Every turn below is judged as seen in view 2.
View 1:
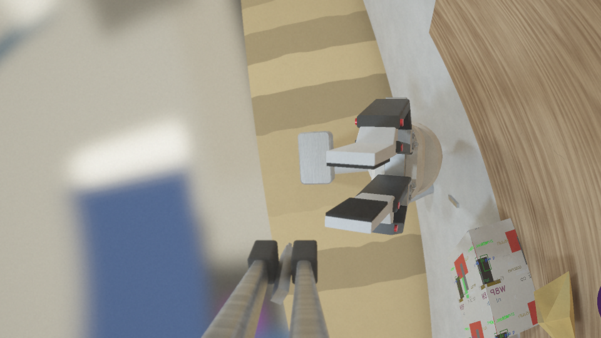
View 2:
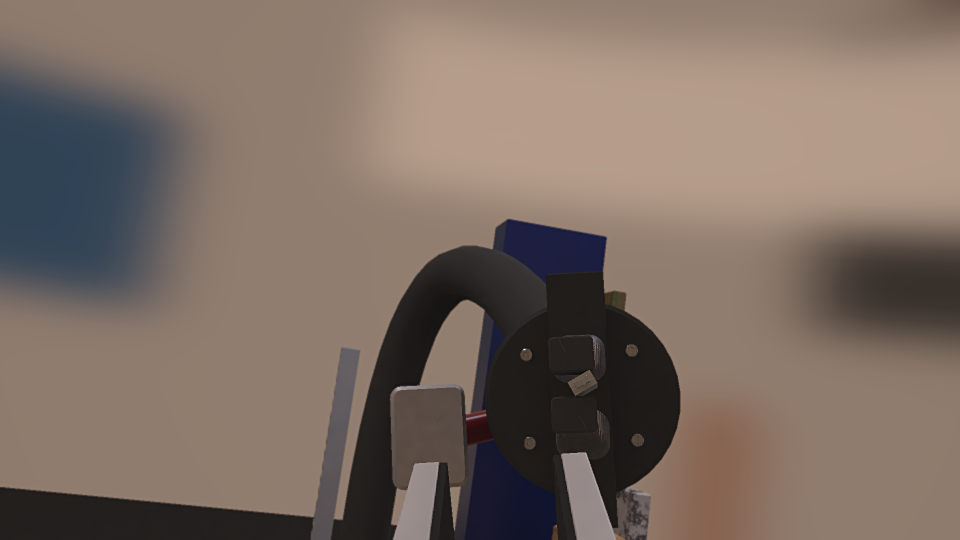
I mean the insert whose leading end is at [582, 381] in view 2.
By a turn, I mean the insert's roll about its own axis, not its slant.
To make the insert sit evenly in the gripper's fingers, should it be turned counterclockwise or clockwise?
clockwise
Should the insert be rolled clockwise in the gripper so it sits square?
yes
